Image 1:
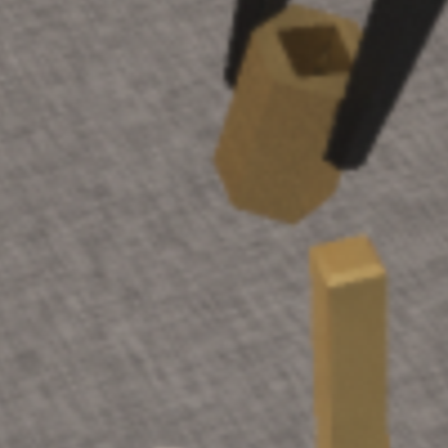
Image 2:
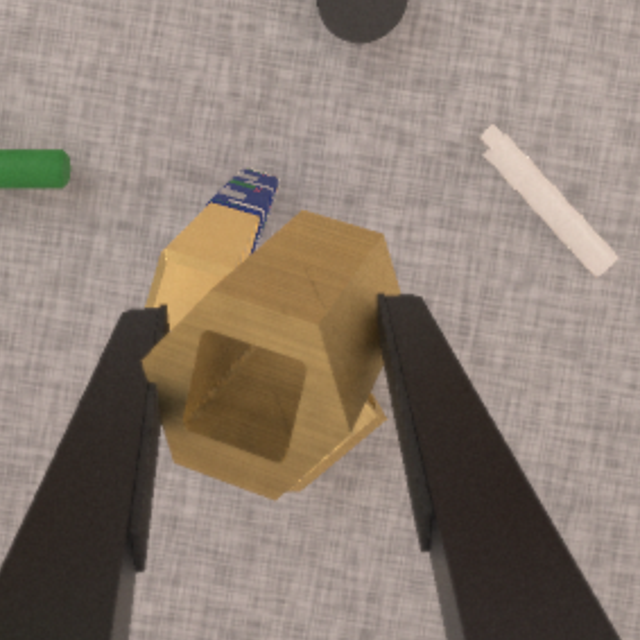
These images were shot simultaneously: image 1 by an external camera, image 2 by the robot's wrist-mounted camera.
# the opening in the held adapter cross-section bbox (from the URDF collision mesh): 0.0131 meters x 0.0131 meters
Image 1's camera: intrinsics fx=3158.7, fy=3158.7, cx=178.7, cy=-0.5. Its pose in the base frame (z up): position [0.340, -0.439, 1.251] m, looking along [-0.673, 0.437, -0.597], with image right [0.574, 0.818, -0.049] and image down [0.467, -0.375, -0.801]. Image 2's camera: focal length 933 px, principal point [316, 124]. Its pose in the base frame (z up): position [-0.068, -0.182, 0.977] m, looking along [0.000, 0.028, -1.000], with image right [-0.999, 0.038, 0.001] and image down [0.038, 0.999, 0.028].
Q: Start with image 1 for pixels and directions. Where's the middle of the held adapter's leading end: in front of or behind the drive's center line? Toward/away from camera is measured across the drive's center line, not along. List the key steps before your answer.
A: Image 1: leading end at [273, 178], drive at [347, 254]
Image 2: leading end at [326, 288], drive at [187, 297]
Let g be the gap along the axis, d the offset away from image 1's camera, and s the offset to the right in image 1
s ≈ -14.7 mm
In image 1 it looks 15.9 mm out along the axis: 0.75 g + 0.66 d + 0.01 s = 15.9
In image 2 it looks 17.5 mm across the axis (right is positive): 1.0 d - 0.02 s = 17.5
Solving: g = 6.3 mm, d = 17.2 mm
So: Behind
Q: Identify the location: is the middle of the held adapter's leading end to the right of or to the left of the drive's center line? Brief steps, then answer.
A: Leading end at [273, 178], drive at [347, 254]
Gap along the axis ≈ 6.2 mm
Pushed straight on, it lands at [273, 201]
Its miss has a component of 71.9 px to the left
Scale that way ≈ 4.89 px/mm
Offset = 71.9 / 4.89 = 14.7 mm
So: Left
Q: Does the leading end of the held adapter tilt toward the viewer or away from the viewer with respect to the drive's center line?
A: Away
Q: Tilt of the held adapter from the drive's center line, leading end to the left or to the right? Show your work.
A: Leading end at [273, 178]
30 mm back along its center line: [306, 80]
If it were straight, that would be at [268, 63]
The difference has a component of 37.1 px to the right
At about 5.01 px/mm, that's 37.1 / 5.01 = 7.4 mm
Its tail end leans asin(7.4 / 30) = 14° that way, so its leading end points to the left
So: Left
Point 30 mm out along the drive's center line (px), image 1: [345, 139]
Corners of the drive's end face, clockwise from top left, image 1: [314, 244], [363, 232], [380, 265], [331, 276]
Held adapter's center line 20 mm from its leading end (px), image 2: [290, 336]
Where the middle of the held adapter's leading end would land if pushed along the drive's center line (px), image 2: [326, 280]
